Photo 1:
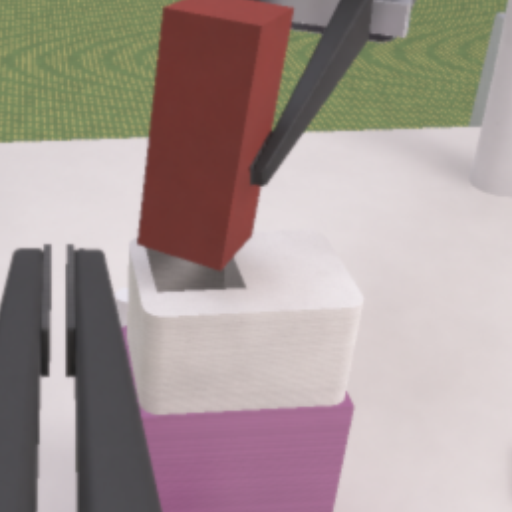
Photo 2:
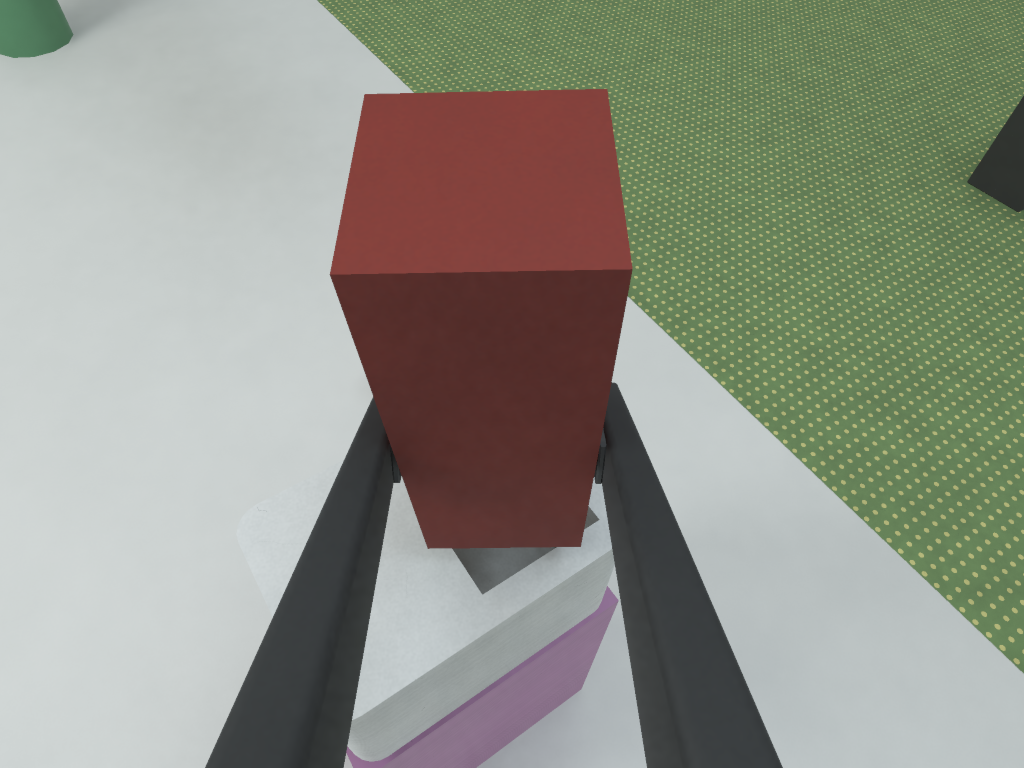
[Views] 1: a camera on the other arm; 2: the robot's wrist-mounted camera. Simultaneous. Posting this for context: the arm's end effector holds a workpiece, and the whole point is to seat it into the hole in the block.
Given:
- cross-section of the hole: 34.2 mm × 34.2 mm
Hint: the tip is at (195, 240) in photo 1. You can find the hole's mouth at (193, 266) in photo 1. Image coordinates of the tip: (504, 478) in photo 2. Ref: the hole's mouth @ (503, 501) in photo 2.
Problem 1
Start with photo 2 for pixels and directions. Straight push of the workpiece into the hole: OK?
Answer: Not yet. Swing the workpiece's tail end 3° to the right and 4° further from the camera, pivoting on its tip. Roll it 34° anticlockwise, as seen from its tail end. Then push it straight in.
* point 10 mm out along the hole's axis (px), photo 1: (195, 244)
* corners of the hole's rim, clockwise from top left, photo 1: (144, 245), (227, 242), (246, 288), (156, 292)
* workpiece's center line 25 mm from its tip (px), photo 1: (204, 180)
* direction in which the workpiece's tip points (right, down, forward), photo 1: [-0.06, 0.87, 0.48]
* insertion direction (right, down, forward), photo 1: [0.01, 0.85, 0.52]
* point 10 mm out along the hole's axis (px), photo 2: (504, 481)
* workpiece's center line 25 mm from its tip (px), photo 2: (500, 424)
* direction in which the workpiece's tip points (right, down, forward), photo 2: [0.02, 0.55, 0.83]
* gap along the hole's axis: 12 mm
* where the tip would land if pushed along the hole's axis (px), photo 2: (503, 501)
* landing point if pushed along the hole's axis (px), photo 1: (193, 266)
